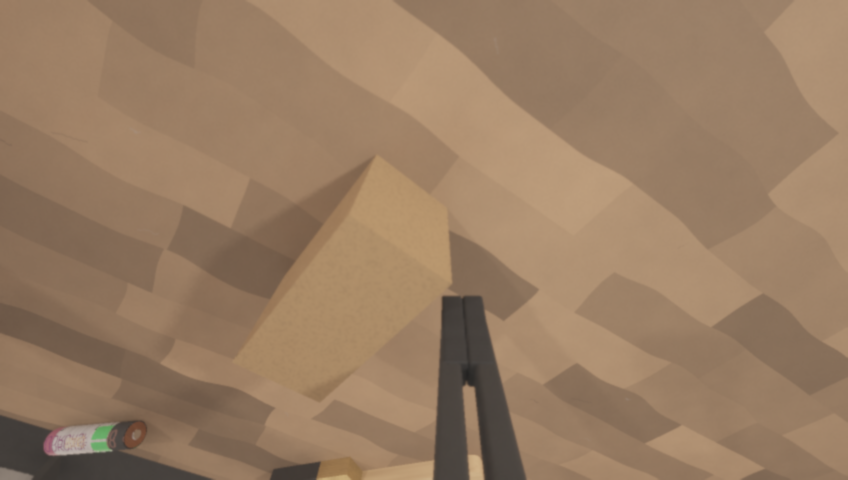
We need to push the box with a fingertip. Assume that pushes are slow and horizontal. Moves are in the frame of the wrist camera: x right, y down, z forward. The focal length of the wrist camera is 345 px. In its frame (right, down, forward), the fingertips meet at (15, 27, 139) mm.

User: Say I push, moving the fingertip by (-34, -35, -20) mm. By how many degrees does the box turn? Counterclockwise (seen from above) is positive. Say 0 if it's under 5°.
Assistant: 40
